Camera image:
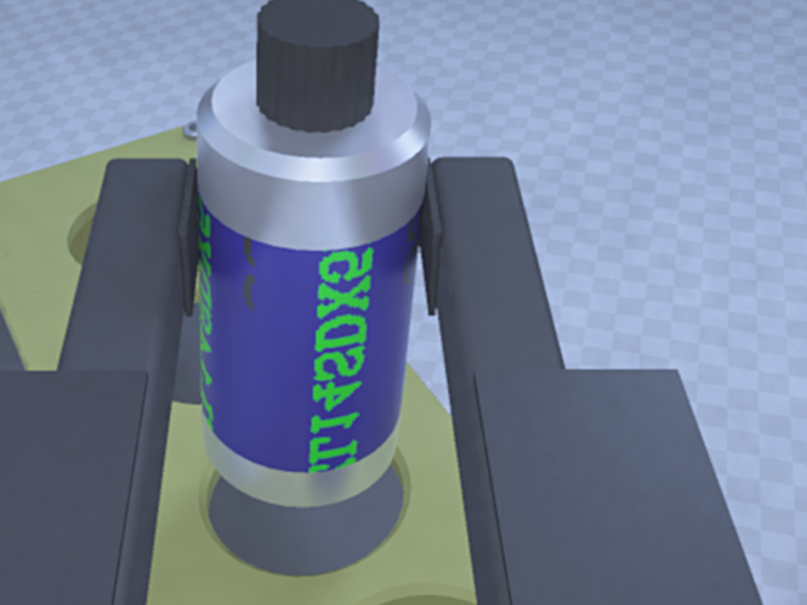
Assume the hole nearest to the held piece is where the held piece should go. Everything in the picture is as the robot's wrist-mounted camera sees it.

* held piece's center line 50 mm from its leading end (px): (311, 177)
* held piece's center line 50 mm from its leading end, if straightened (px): (273, 178)
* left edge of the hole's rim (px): (205, 496)
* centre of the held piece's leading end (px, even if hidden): (299, 438)
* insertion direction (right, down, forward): [0.07, 0.83, 0.55]
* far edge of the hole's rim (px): (296, 413)
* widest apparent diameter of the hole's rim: 198 px
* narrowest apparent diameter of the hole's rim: 155 px

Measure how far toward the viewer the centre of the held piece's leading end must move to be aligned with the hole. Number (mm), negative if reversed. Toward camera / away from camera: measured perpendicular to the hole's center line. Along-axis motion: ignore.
+1.0

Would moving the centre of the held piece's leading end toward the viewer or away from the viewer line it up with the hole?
toward

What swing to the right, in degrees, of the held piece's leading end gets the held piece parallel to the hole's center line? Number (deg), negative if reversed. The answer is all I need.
+6

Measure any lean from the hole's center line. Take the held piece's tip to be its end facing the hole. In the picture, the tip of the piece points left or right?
left
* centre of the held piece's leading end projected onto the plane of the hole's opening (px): (304, 481)
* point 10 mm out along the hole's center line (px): (299, 443)
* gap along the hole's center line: 10.1 mm
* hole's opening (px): (304, 486)

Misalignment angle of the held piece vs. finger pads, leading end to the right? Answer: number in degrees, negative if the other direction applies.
-2
